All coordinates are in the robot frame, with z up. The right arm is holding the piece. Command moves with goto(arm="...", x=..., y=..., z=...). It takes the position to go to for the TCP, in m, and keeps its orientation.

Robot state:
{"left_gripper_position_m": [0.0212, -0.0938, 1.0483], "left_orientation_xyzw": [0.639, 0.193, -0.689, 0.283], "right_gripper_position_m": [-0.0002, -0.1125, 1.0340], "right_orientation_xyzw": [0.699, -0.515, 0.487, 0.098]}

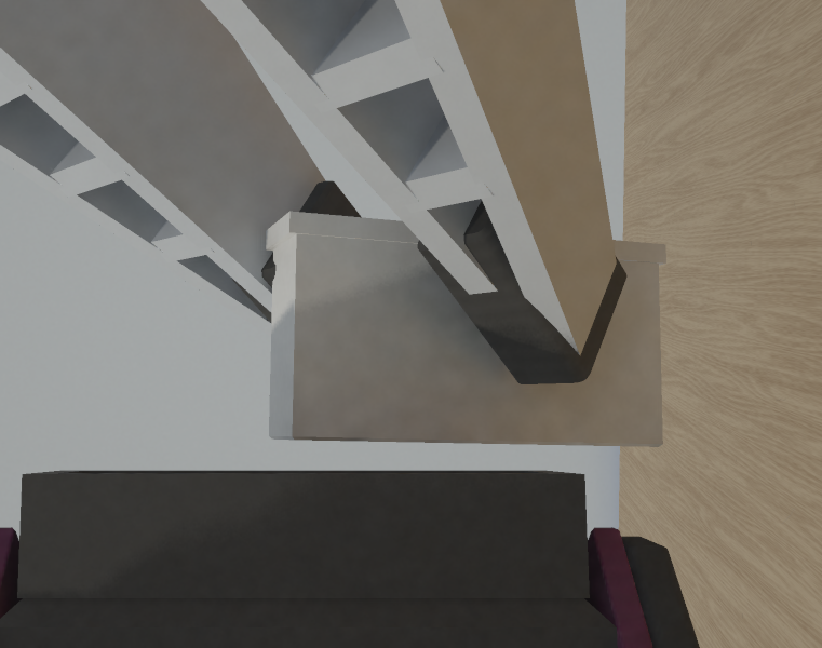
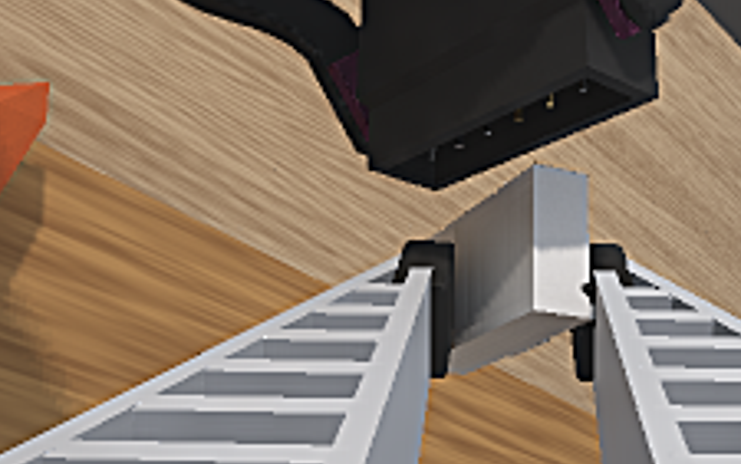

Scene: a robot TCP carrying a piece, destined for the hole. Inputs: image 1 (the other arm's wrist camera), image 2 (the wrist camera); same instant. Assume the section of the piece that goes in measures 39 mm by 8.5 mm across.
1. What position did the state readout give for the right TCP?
[-0.0002, -0.1125, 1.0340]

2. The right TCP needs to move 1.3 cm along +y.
goto(arm="right", x=-0.0002, y=-0.0995, z=1.0340)
